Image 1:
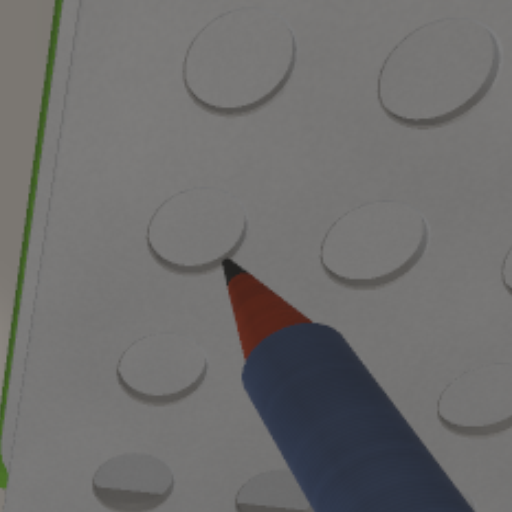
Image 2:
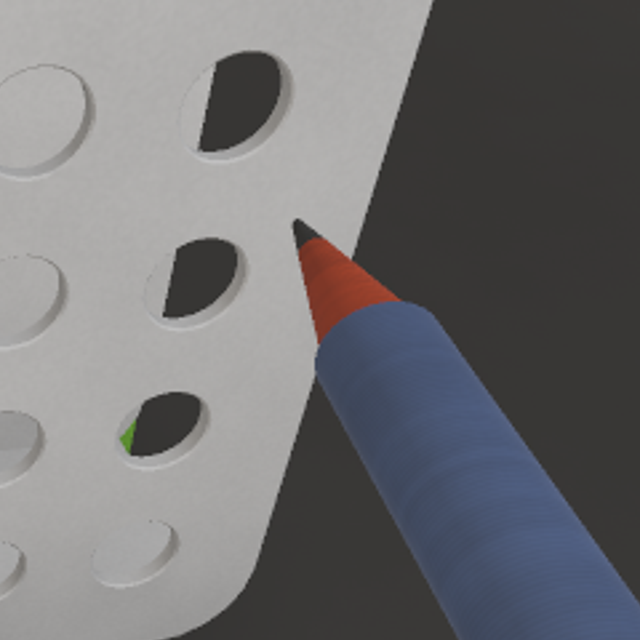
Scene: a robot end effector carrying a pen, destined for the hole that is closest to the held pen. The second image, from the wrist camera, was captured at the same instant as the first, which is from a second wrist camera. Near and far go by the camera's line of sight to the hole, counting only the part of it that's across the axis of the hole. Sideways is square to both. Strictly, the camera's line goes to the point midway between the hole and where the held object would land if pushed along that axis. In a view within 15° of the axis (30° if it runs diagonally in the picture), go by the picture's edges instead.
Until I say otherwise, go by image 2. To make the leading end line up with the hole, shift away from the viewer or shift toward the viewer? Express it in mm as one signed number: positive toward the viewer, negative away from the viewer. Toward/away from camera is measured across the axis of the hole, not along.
2.7
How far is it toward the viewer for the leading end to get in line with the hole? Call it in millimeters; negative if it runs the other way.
2.7
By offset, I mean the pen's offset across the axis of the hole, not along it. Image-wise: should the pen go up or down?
Up
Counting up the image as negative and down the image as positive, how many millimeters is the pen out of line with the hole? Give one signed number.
+3.7 mm
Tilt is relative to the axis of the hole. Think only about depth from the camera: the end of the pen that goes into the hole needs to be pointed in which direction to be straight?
Toward the camera
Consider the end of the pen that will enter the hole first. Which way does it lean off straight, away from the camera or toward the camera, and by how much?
Away from the camera, 7.5°
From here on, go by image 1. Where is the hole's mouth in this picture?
x=197, y=232
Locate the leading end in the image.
x=226, y=262
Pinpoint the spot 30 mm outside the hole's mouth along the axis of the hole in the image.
x=229, y=359
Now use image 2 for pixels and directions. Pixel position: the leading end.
x=297, y=223
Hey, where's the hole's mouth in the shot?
x=236, y=108
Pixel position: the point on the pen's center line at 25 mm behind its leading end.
x=393, y=379
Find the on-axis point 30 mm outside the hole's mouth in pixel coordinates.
x=391, y=255
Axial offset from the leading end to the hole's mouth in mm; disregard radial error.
16.3 mm
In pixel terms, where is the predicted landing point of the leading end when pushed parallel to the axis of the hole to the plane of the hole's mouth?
x=223, y=148
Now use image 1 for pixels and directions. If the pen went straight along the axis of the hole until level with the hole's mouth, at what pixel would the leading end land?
x=209, y=201
